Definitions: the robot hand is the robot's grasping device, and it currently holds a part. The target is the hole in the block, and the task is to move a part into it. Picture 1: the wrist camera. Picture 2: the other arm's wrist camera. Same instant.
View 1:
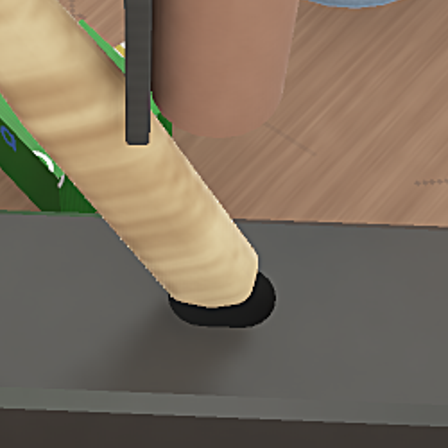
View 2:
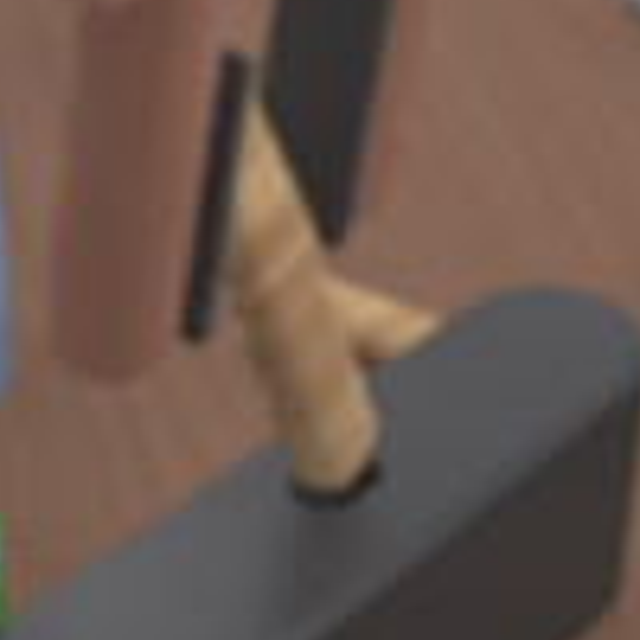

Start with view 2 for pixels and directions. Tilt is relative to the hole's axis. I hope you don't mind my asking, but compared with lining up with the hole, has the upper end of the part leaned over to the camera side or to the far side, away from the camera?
Camera side

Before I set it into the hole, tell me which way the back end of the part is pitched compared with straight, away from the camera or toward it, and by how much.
Toward the camera by 21°

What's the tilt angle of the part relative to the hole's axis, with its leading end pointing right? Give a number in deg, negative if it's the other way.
13

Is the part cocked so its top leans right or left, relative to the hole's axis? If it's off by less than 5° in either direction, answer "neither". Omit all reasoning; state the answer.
Left

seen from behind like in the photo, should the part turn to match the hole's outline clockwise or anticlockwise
anticlockwise

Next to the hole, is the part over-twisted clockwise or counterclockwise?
clockwise

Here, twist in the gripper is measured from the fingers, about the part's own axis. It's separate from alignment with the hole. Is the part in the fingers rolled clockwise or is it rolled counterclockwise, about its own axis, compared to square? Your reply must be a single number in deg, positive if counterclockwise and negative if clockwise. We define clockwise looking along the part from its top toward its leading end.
-6
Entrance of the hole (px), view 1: (221, 295)
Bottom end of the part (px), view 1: (225, 289)
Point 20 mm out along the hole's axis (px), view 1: (231, 190)
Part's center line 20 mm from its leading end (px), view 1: (148, 193)
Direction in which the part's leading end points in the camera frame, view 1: [0.43, 0.54, 0.73]
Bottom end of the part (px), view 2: (338, 467)
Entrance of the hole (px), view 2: (335, 479)
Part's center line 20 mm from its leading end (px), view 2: (300, 355)
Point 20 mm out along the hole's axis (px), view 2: (344, 319)
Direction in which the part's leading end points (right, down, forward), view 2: [0.25, 0.65, 0.72]
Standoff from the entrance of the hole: 1.5 mm
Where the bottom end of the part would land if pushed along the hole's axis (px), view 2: (338, 478)
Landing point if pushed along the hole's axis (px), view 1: (224, 296)
